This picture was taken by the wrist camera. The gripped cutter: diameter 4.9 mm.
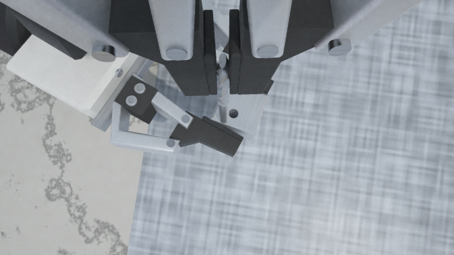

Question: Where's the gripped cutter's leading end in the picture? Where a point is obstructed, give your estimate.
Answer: [224, 119]
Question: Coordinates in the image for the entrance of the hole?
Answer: [233, 113]
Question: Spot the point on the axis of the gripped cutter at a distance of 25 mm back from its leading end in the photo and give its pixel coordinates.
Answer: [223, 103]
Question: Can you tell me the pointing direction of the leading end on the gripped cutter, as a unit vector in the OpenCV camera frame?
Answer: [0.00, 0.25, 0.97]
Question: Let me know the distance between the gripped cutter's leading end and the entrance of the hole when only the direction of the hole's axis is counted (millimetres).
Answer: 3.8
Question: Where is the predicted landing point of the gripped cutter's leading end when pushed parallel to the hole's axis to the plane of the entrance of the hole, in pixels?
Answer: [224, 120]
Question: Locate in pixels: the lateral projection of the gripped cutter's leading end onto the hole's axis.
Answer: [233, 111]
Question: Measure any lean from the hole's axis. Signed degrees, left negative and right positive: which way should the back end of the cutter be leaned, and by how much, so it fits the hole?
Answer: +2°
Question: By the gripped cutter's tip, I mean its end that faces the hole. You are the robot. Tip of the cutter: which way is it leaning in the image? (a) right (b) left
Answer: a
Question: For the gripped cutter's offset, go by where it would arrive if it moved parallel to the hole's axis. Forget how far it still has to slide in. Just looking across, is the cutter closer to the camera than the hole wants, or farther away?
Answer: closer
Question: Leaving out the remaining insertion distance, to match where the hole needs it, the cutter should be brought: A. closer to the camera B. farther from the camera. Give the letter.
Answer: B
